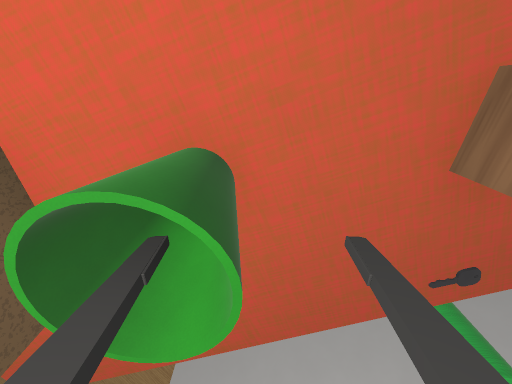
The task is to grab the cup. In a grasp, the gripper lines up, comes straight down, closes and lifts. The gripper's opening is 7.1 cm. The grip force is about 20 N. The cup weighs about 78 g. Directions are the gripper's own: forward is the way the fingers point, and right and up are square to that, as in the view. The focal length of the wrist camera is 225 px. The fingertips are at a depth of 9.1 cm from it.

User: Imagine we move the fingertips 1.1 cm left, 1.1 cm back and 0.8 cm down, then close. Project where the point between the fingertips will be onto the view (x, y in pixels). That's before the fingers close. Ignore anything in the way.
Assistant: (227, 274)

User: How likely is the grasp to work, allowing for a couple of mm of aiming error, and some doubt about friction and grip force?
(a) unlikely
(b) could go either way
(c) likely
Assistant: c

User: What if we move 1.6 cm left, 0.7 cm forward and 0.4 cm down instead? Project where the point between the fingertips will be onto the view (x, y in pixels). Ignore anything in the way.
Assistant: (221, 237)
